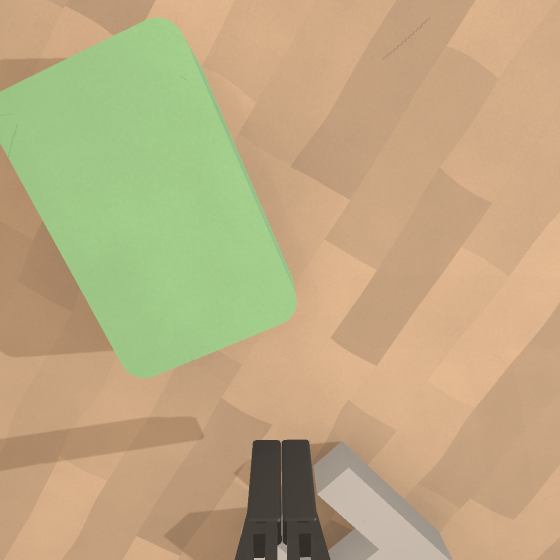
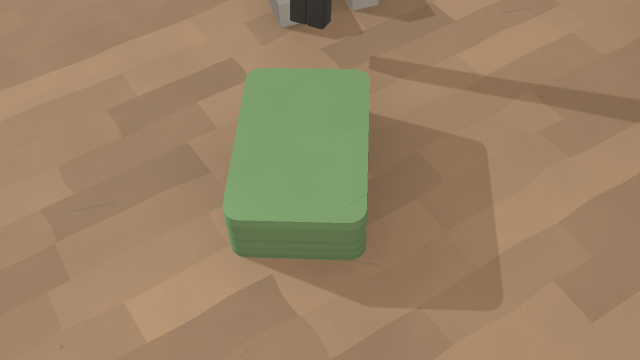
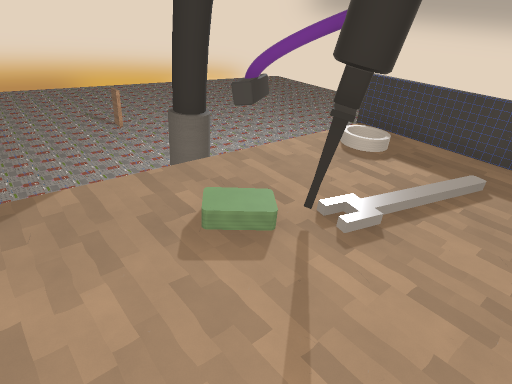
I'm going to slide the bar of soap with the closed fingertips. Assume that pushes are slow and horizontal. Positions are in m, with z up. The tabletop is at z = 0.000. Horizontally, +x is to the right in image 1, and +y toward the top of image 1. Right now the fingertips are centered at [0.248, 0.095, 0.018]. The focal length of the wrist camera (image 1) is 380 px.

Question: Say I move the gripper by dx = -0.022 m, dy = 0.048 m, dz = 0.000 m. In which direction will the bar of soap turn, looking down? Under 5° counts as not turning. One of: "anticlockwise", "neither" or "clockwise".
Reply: neither

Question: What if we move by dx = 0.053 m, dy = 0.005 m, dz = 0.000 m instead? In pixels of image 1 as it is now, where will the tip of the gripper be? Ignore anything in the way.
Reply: [447, 435]
